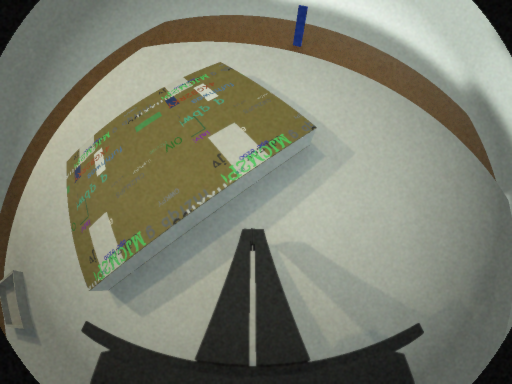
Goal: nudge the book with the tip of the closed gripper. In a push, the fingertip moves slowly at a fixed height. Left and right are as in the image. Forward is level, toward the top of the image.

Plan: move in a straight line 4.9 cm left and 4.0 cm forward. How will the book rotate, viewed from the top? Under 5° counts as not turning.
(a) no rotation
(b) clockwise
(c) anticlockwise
a

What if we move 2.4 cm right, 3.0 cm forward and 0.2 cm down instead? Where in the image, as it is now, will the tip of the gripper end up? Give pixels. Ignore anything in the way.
(289, 188)

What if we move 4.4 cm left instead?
(183, 229)

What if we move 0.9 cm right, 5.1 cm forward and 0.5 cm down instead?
(266, 163)

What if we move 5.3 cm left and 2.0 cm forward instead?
(175, 199)
